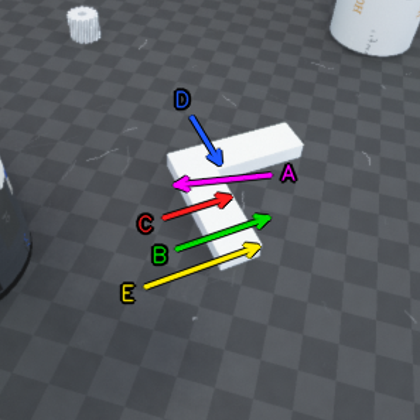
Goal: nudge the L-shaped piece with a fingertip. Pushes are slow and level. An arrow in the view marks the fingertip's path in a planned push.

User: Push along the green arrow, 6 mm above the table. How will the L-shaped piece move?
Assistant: It slides, and turns counterclockwise by about 35° (seen from above).
